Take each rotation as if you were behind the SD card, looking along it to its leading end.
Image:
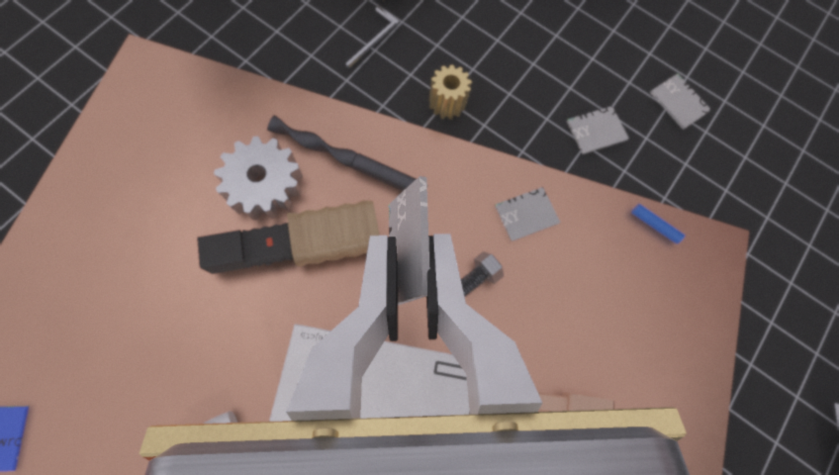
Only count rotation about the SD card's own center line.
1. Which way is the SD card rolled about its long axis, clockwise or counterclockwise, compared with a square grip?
Clockwise

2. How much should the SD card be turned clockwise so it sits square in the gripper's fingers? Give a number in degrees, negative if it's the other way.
-23.3
